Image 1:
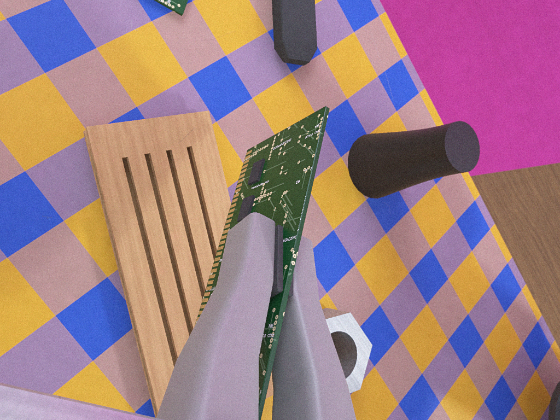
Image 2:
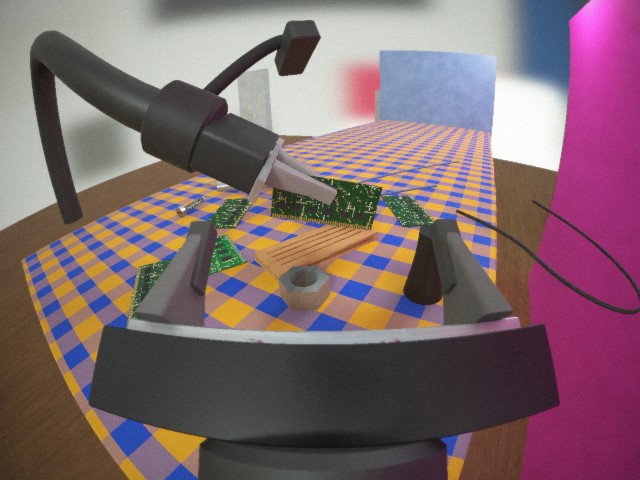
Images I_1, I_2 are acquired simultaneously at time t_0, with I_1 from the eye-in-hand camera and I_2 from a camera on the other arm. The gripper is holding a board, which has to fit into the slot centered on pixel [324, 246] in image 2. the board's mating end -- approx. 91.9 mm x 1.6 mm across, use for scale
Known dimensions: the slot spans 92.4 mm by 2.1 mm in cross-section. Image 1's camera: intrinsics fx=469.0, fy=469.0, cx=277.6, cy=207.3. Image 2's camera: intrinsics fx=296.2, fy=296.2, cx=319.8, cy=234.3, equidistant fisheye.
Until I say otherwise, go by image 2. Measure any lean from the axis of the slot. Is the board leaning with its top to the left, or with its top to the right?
Top to the right

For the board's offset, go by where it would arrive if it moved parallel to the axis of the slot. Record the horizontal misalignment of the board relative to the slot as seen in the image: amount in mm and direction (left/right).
2.5 mm left

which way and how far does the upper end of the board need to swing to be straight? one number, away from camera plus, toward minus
+4°

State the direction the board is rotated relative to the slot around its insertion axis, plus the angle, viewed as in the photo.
clockwise, 37°

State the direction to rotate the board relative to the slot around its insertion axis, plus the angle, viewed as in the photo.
counterclockwise, 37°

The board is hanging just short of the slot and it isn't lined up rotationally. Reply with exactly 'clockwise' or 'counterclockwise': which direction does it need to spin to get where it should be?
counterclockwise

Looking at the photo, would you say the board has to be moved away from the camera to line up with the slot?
No

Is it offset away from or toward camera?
Away
